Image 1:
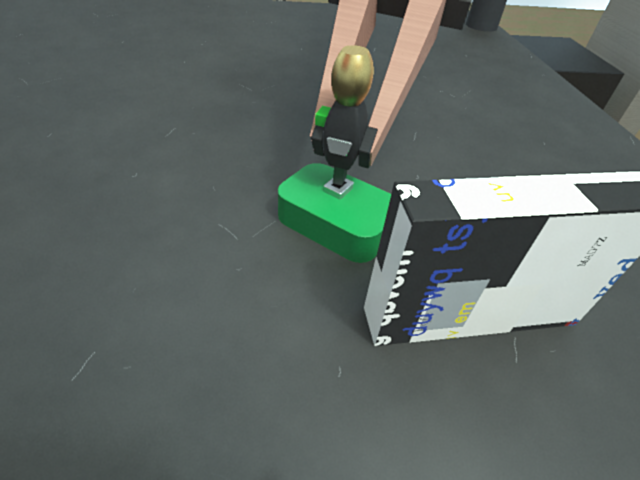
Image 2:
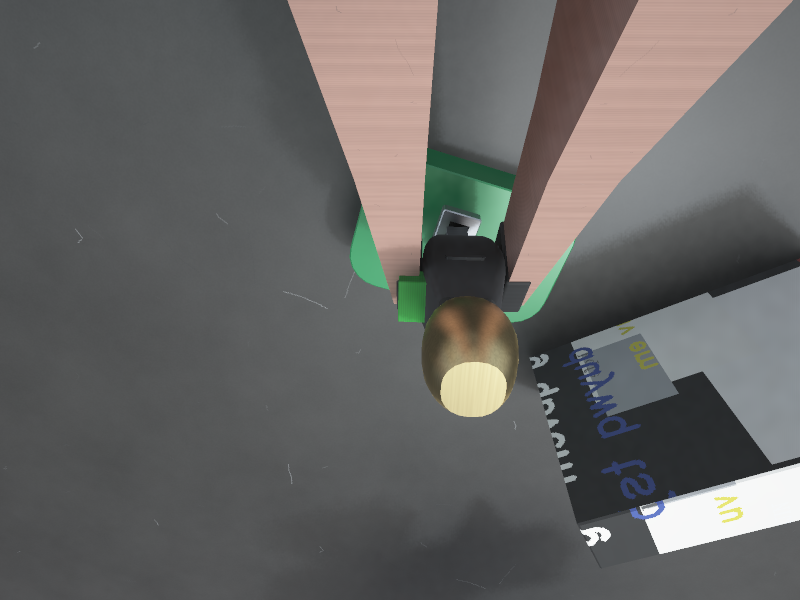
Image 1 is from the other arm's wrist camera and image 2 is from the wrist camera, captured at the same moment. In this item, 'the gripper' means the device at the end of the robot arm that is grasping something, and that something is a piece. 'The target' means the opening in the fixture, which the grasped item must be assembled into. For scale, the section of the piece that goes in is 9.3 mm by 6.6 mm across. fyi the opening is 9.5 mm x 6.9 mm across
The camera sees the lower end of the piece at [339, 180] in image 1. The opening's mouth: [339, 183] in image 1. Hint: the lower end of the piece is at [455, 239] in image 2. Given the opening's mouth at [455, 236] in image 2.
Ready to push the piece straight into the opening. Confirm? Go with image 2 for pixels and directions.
Not yet. Turn the piece 15 deg clockwise, as seen from its rear end. Then push it straight in.
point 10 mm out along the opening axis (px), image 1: [340, 170]
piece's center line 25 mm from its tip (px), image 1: [343, 146]
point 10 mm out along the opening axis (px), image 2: [456, 248]
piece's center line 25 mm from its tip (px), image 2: [459, 271]
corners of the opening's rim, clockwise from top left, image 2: [450, 221], [469, 226], [460, 251], [441, 246]
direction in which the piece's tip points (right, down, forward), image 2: [0.05, -0.50, 0.87]
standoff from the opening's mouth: 2.6 mm
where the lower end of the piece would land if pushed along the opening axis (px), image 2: [455, 236]
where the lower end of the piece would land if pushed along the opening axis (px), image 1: [339, 183]

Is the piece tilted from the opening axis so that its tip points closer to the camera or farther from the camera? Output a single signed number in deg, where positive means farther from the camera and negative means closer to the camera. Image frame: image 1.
0
